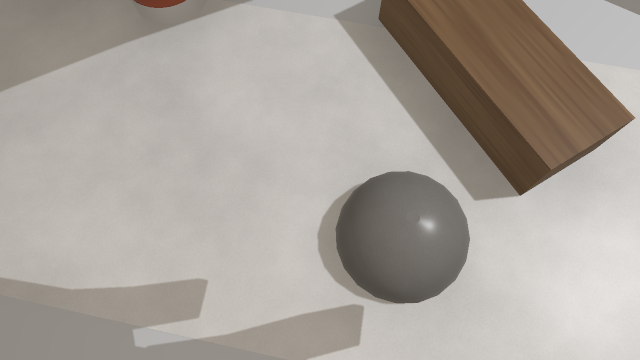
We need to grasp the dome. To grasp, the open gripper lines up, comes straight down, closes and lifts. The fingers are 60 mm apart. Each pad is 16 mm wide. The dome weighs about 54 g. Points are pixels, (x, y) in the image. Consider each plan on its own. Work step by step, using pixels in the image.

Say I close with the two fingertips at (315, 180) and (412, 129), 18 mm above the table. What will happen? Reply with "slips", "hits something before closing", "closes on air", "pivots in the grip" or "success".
Way in: clear.
Between the pads: nothing. They close 7 mm to the side of it.
Answer: closes on air

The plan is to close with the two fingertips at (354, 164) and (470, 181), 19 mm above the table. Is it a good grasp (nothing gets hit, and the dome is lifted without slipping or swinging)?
Way in: clear.
The fingers overlap it by 8 mm from their tips.
They meet a corner or a slope.
That's too steep for friction to hold.
Answer: No
